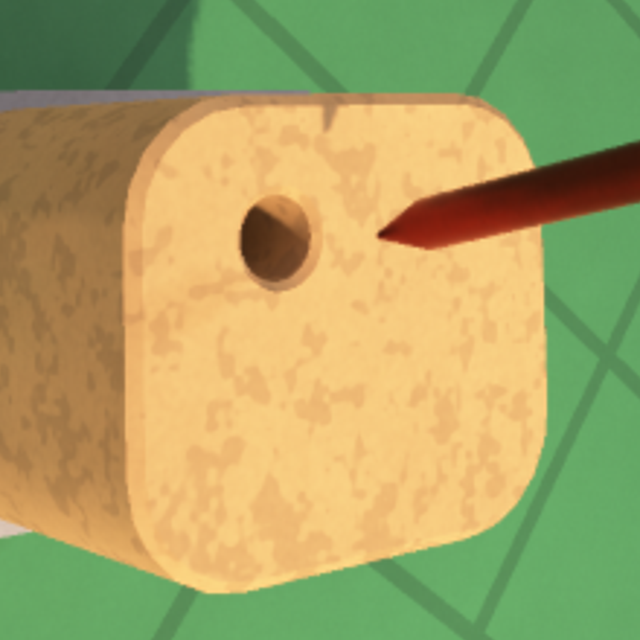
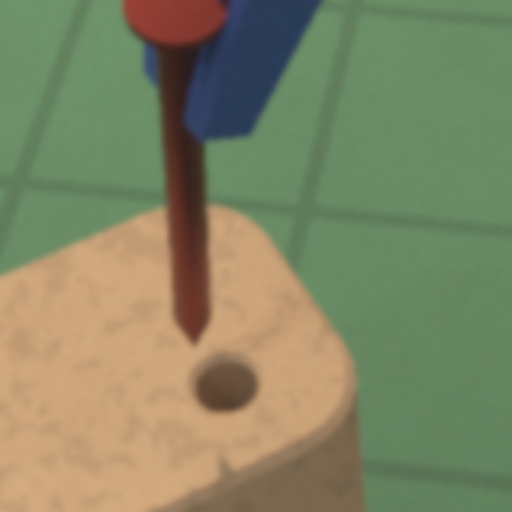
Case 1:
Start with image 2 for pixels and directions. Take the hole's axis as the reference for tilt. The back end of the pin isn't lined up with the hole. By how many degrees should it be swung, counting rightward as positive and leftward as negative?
-3°
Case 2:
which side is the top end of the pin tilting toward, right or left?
right
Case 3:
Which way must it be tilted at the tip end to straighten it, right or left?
right
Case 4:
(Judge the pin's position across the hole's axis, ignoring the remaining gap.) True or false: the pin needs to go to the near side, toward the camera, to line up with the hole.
False
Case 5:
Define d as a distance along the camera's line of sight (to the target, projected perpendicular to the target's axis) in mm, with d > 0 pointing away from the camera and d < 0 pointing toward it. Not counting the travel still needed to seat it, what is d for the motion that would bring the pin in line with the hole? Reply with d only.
1.2
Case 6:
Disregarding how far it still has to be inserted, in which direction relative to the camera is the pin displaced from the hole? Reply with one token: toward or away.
toward
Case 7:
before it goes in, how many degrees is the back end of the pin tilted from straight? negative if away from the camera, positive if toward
+10°
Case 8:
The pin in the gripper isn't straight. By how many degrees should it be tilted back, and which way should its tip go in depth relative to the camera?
10°, tip toward the camera
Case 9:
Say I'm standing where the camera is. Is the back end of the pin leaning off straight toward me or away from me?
Toward
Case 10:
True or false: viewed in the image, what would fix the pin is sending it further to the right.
True
